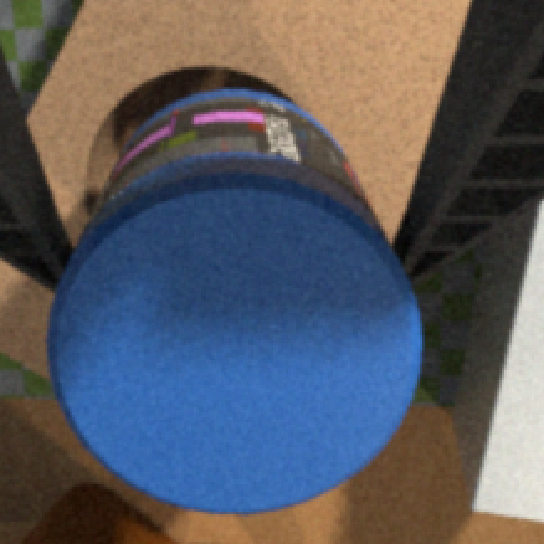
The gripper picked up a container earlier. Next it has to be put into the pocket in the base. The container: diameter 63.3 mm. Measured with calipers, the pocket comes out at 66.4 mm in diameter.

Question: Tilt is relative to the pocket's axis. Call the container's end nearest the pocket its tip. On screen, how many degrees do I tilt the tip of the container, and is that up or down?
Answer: 4°, down
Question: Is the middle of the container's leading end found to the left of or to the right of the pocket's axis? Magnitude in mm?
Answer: right, 8.2 mm
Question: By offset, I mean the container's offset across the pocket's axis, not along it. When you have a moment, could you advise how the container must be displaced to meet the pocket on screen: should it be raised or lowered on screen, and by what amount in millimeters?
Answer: Raised, 2.5 mm
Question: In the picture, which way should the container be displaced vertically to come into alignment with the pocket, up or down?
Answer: Up
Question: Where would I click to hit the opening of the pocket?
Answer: (207, 195)
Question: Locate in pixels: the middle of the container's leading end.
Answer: (232, 216)
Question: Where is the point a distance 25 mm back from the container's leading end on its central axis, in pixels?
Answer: (232, 248)
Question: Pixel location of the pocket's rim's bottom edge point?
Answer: (208, 315)
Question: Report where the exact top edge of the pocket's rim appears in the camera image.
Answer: (206, 65)
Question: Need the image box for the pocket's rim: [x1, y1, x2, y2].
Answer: [85, 66, 333, 315]
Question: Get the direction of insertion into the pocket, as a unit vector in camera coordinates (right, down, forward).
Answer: [0.13, -0.31, 0.94]
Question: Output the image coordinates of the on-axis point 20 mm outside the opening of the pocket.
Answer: (195, 211)
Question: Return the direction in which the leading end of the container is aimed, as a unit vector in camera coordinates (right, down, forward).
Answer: [0.00, -0.37, 0.93]
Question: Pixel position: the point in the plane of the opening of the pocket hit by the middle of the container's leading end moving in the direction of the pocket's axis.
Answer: (238, 206)
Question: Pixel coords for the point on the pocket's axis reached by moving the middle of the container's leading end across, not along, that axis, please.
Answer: (199, 206)
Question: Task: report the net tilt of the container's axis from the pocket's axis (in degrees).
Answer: 8°
